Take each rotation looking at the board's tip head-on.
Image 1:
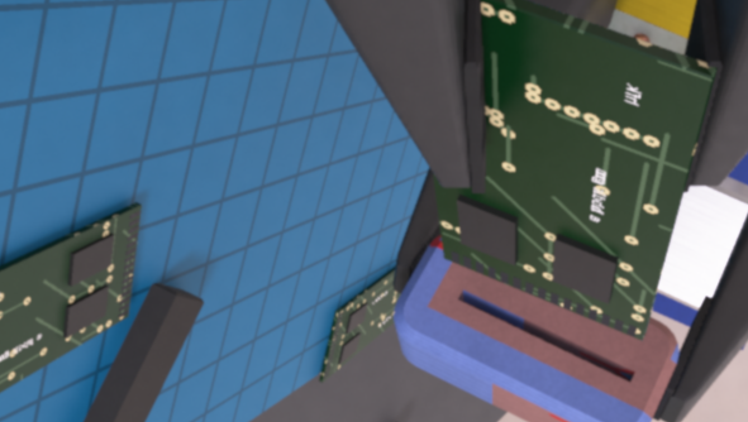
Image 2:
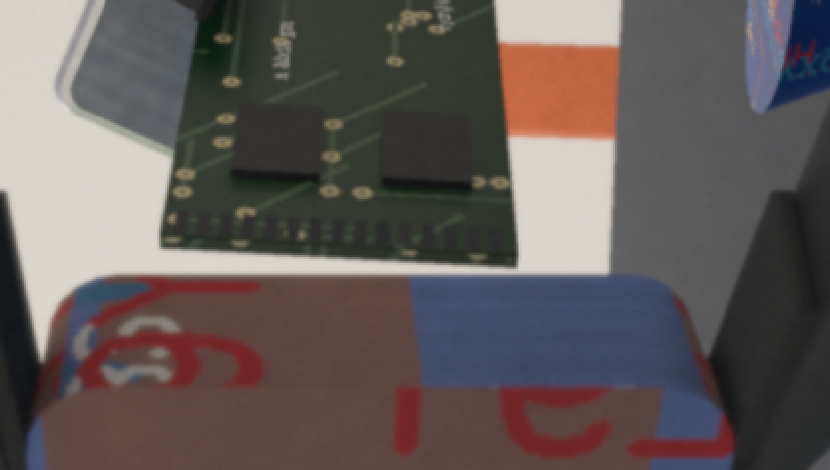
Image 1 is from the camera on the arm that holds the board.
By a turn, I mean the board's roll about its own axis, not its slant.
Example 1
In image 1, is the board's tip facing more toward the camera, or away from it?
away
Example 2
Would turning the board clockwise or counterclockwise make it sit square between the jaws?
clockwise
